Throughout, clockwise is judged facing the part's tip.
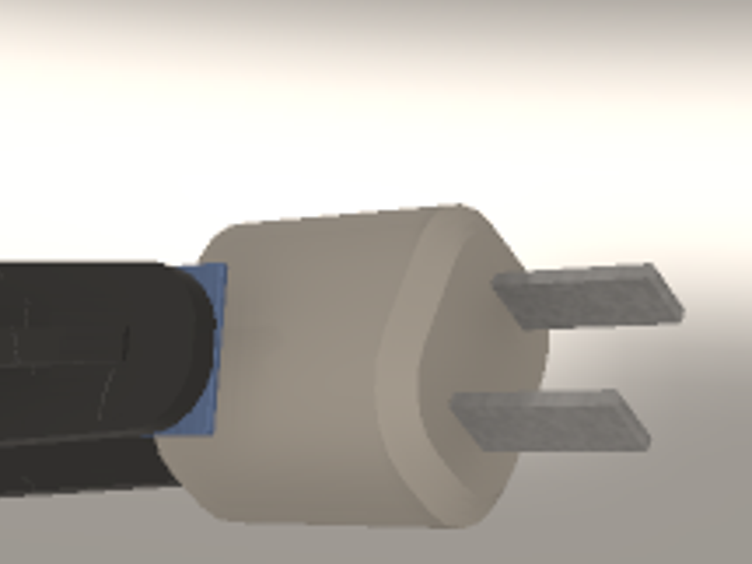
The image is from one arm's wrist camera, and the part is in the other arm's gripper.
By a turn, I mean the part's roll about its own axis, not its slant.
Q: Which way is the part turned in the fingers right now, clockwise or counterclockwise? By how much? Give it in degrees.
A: Clockwise, 27.9 deg

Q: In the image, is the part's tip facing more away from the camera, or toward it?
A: Toward
